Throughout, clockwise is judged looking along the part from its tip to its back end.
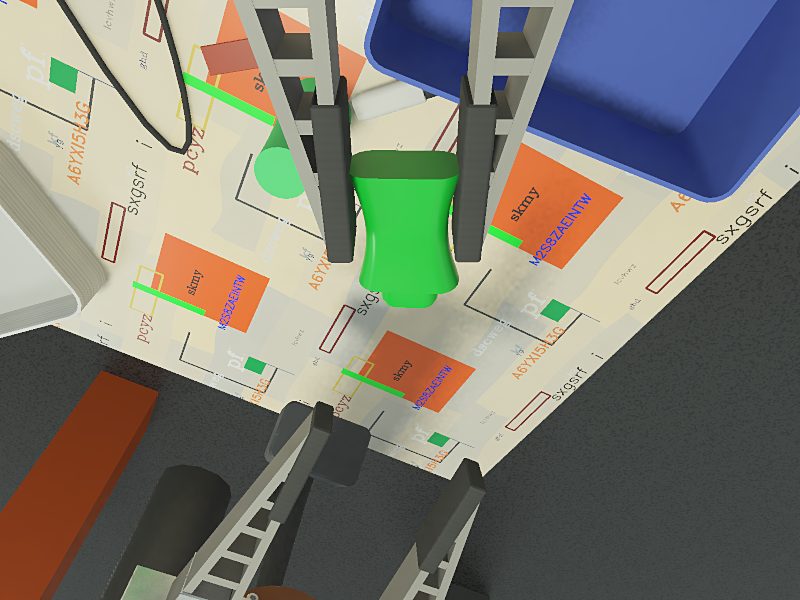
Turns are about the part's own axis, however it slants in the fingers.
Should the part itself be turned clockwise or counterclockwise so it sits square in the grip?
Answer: clockwise
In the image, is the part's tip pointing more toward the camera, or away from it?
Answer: away
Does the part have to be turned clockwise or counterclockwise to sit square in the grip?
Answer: clockwise
